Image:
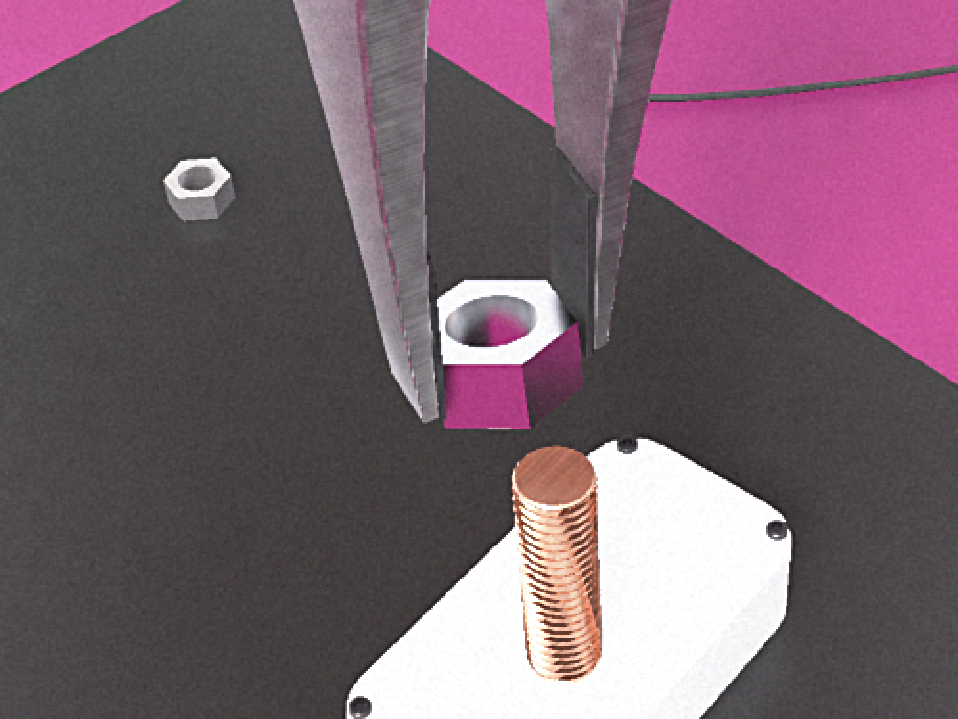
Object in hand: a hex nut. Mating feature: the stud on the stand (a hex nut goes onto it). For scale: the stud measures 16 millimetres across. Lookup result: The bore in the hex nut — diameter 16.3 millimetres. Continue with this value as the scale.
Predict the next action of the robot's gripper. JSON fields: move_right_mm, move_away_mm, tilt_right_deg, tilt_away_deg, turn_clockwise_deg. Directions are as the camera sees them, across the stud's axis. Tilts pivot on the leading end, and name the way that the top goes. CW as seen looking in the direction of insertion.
{"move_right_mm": 8.5, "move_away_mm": -0.4, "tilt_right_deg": 3, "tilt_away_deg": -12, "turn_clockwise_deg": 0}

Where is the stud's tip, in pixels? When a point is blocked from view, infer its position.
(554,475)

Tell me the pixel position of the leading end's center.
(500,385)

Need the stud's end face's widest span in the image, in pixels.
79

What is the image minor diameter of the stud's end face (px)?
60

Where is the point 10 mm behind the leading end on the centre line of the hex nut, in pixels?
(494,338)

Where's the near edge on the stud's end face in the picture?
(556,506)

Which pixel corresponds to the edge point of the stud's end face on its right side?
(593,472)

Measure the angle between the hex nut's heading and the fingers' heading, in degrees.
17.7

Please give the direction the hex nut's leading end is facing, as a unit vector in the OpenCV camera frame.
[0.09, 0.83, 0.54]

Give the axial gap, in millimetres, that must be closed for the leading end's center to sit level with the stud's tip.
24.4 mm

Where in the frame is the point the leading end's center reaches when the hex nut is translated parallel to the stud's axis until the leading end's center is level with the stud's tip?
(508,477)

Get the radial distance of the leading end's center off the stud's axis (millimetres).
8.5
